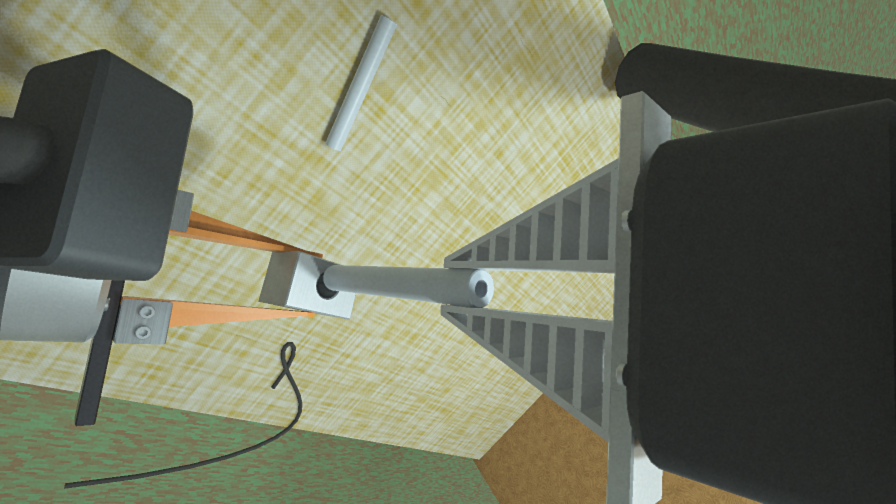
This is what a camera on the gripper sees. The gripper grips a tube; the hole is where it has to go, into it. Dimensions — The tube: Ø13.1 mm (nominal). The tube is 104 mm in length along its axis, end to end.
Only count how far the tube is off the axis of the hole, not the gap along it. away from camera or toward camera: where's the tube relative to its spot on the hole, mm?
away from camera, 2.8 mm

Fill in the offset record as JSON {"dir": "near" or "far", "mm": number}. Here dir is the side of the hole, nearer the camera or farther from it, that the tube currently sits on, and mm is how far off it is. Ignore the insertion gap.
{"dir": "far", "mm": 2.8}

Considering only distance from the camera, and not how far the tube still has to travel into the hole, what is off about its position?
It is too far from the camera

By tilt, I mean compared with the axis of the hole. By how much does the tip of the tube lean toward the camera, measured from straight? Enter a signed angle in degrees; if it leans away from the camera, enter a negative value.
-8°

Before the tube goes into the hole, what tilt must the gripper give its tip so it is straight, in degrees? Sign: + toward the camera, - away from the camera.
+8°

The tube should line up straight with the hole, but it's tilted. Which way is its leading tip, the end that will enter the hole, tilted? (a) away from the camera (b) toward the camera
a

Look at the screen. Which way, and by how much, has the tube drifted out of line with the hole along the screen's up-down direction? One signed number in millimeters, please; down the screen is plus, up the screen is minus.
-4.1 mm

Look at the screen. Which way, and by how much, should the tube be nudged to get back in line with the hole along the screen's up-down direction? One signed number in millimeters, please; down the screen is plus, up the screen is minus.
+4.1 mm

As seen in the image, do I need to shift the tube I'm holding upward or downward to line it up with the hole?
downward
